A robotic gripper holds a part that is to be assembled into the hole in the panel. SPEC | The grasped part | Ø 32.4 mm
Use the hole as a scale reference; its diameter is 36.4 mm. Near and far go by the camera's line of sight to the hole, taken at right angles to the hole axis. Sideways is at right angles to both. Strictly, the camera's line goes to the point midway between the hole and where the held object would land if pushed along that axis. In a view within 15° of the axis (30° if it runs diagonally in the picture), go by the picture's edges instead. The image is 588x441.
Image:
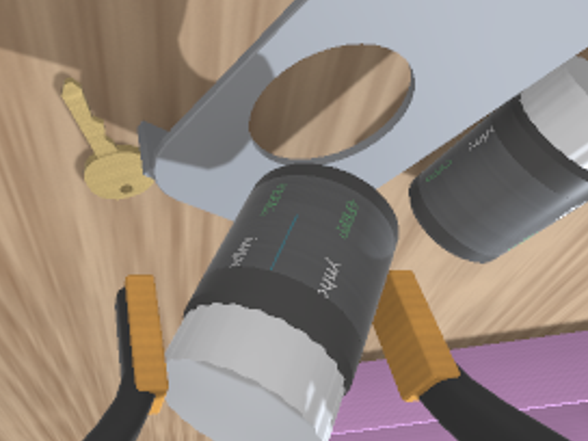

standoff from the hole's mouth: 19.4 mm
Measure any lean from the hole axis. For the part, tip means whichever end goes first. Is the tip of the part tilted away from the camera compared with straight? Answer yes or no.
yes
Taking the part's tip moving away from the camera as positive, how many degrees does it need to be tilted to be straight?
-21°
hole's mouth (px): [329, 112]
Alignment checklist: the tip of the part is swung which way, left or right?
right
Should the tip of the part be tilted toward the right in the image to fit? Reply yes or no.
no
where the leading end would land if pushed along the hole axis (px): [299, 151]
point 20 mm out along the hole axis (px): [357, 179]
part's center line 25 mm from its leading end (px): [284, 299]
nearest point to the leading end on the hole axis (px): [357, 177]
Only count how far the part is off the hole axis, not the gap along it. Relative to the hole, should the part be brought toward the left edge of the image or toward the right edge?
It should be brought toward the right edge.
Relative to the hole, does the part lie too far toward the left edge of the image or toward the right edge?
It lies too far toward the left edge.
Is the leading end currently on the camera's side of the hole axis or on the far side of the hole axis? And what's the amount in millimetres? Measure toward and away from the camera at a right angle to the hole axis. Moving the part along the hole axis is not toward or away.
9.2 mm to the far side
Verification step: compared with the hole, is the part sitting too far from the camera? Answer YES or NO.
YES
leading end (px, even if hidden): [322, 215]
